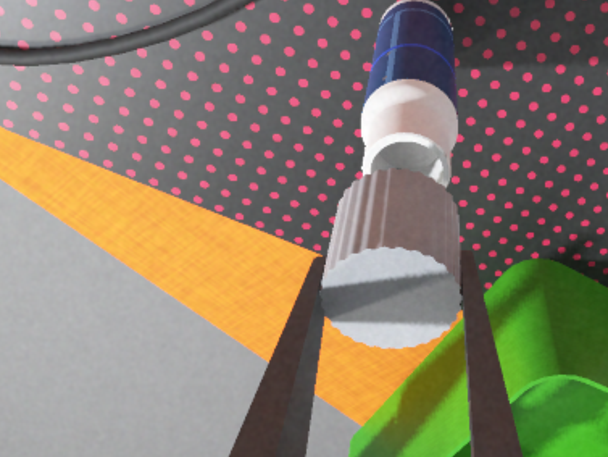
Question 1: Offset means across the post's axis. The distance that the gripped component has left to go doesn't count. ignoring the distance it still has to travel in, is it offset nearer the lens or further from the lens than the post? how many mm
further from the lens, 2.5 mm
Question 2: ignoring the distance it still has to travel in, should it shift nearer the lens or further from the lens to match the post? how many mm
nearer the lens, 2.5 mm
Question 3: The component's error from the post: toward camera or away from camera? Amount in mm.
Away from camera, 2.5 mm.
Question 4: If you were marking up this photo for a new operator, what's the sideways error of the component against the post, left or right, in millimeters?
Left, 1.3 mm
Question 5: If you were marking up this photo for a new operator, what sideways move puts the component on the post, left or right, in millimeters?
Right, 1.3 mm
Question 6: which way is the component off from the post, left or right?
left
